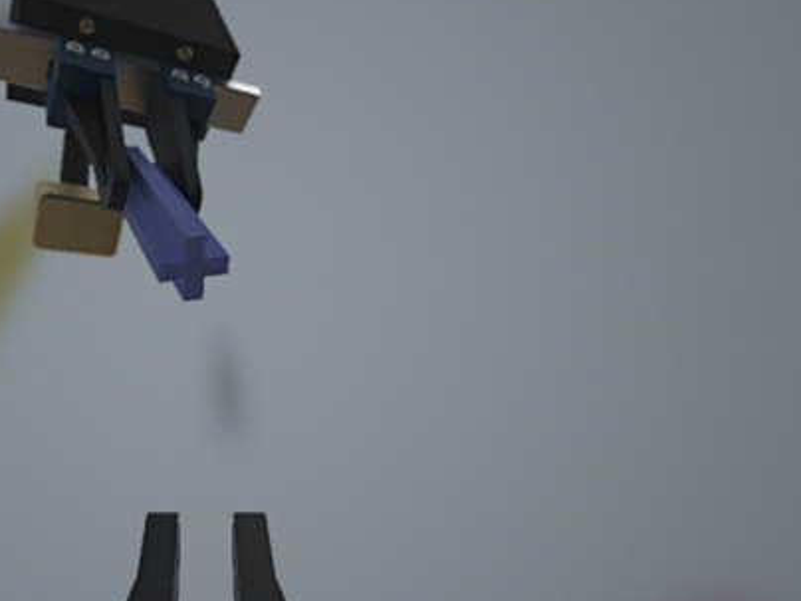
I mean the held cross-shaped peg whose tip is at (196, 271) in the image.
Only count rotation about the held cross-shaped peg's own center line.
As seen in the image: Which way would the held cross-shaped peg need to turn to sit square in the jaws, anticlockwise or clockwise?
clockwise
